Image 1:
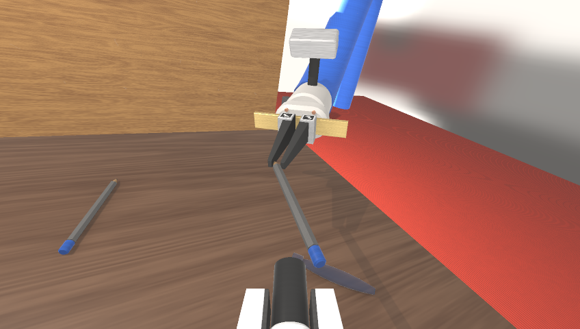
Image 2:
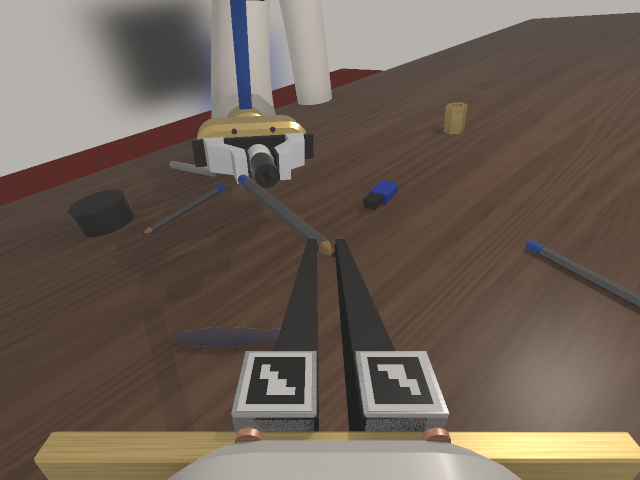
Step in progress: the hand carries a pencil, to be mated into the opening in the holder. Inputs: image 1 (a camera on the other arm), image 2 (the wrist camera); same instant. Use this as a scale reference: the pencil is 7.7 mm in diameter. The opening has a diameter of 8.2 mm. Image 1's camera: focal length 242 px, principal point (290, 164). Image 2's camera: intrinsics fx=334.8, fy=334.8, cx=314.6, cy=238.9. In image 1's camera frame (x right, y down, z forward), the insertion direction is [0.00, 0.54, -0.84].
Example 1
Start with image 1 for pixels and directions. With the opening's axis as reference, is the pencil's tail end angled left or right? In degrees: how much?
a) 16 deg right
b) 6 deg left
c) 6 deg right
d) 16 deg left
d
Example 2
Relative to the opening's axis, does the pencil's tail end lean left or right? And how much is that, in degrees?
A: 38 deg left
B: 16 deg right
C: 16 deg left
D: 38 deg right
C
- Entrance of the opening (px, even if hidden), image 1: (290, 267)
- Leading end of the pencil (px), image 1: (320, 264)
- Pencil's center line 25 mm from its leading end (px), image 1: (306, 232)
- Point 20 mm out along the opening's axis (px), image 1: (290, 238)
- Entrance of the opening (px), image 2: (267, 176)
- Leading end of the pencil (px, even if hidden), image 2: (242, 179)
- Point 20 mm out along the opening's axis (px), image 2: (271, 185)
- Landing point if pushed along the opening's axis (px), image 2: (242, 178)
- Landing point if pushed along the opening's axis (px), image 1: (321, 267)
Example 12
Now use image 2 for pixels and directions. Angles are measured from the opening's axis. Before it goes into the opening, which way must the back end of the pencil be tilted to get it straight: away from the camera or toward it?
The back end must be tilted 4° toward the camera.
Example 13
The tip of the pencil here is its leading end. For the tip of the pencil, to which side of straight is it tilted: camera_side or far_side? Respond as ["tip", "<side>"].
["tip", "camera_side"]
